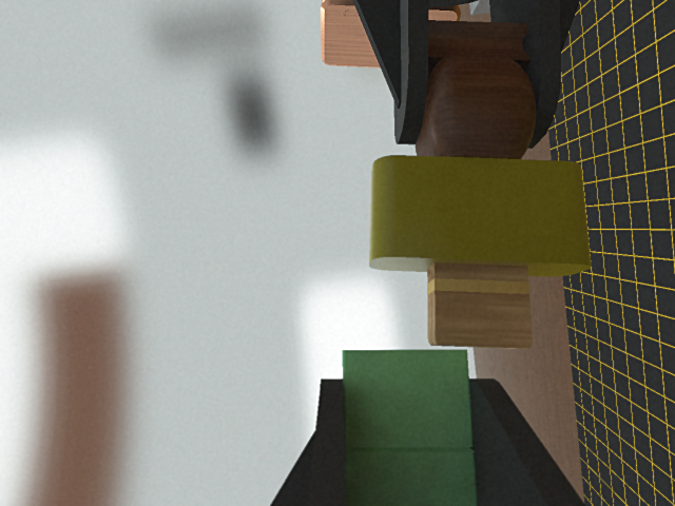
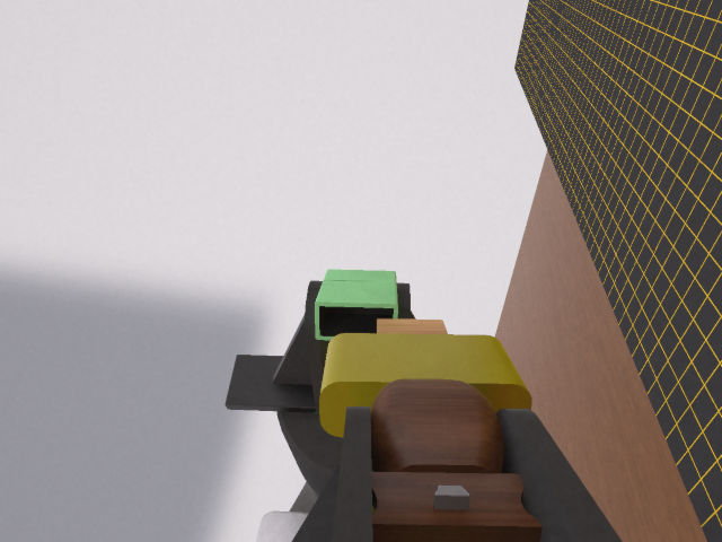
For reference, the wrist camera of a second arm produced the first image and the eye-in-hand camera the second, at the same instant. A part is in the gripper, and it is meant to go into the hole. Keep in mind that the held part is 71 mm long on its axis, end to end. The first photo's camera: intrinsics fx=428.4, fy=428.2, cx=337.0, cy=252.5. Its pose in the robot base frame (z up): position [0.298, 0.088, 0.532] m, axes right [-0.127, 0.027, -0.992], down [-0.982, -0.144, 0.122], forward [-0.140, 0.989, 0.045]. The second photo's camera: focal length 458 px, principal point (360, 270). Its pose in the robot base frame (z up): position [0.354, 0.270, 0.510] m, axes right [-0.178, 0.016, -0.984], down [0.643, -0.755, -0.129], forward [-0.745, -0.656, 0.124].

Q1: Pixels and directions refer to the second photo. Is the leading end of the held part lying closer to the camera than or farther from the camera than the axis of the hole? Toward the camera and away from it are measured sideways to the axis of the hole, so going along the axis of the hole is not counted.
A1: Farther
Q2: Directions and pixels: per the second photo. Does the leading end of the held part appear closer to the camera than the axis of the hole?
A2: No
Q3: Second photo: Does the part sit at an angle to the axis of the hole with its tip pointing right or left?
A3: Left
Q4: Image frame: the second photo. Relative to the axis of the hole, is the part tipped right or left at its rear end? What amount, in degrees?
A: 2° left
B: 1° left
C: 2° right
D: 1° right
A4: C
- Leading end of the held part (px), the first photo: (478, 347)
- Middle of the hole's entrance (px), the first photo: (400, 349)
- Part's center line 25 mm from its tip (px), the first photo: (474, 227)
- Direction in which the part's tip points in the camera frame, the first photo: [-0.04, 0.97, -0.23]
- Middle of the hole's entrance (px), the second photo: (356, 322)
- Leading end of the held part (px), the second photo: (409, 329)
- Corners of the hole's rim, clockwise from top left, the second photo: (318, 306), (393, 308), (392, 338), (319, 336)
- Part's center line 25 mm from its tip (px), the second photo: (418, 377)
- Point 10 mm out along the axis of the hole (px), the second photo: (353, 338)
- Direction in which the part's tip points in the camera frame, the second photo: [0.01, -0.33, 0.94]
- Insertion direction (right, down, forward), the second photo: [0.05, -0.33, 0.94]
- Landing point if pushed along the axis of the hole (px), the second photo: (409, 328)
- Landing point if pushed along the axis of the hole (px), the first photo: (478, 349)
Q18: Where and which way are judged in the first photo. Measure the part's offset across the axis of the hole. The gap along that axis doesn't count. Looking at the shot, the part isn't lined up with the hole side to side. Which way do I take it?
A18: Left
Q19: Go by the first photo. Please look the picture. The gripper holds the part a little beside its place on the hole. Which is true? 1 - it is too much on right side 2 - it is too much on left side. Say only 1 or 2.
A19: 1
